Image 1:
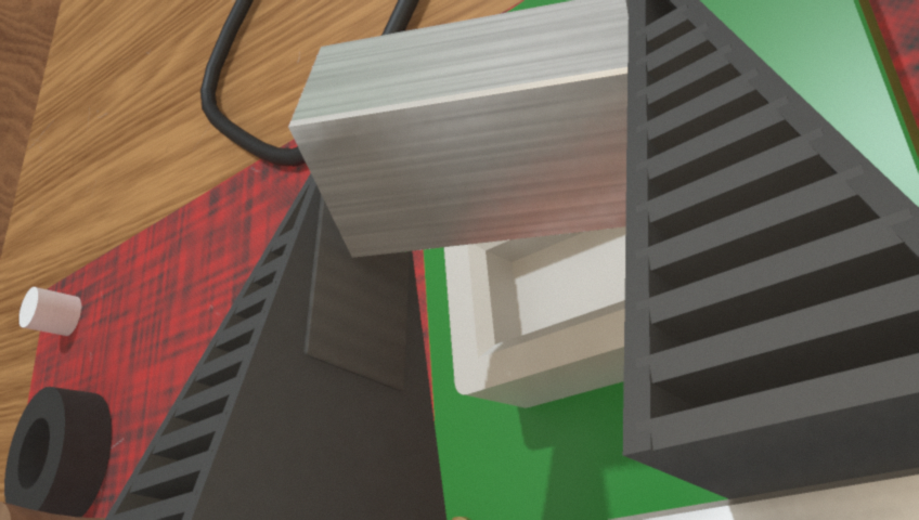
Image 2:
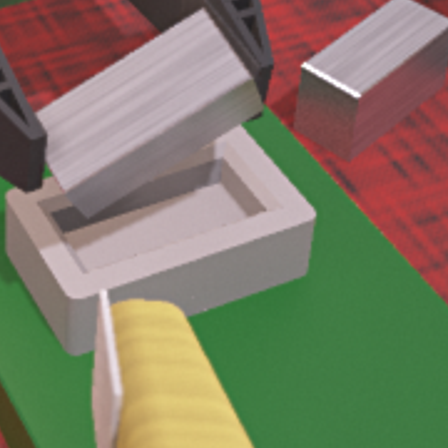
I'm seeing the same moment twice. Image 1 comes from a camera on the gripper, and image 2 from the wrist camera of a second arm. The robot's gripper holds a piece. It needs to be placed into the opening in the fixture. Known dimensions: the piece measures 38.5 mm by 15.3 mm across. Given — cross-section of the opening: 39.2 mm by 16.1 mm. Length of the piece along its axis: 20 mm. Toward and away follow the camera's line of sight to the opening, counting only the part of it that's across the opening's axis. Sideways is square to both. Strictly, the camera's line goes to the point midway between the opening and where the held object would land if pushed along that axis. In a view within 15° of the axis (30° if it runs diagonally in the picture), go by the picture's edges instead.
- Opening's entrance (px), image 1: (587, 251)
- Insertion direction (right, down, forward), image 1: [0.66, 0.26, 0.70]
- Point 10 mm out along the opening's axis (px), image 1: (546, 231)
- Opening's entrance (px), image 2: (158, 204)
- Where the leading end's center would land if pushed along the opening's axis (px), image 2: (149, 208)
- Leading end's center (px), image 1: (511, 198)
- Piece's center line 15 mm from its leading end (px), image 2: (139, 108)
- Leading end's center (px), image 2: (154, 130)
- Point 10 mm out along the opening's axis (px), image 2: (161, 166)
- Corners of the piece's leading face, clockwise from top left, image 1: (374, 178), (667, 138), (680, 223), (353, 259)

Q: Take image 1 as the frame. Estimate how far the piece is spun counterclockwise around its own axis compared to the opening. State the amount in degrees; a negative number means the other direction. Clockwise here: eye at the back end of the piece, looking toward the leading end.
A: 0

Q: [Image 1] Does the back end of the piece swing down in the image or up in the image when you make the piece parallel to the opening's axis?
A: Down

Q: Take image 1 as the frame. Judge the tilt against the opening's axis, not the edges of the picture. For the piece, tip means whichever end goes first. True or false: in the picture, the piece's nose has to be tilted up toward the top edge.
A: True
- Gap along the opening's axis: 20 mm
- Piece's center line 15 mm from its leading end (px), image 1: (484, 96)
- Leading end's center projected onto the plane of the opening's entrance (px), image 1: (600, 244)

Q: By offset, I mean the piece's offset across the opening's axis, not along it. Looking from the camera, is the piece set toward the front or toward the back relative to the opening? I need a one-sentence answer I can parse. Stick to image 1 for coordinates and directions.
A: It is set toward the front.

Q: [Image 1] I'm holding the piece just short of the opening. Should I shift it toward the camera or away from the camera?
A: I should shift it away from the camera.
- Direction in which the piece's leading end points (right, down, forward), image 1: [0.24, 0.69, 0.68]

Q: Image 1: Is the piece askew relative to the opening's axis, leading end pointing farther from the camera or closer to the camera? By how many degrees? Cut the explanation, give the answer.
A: 5 deg farther

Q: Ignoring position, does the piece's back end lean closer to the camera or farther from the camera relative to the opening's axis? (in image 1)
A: Closer
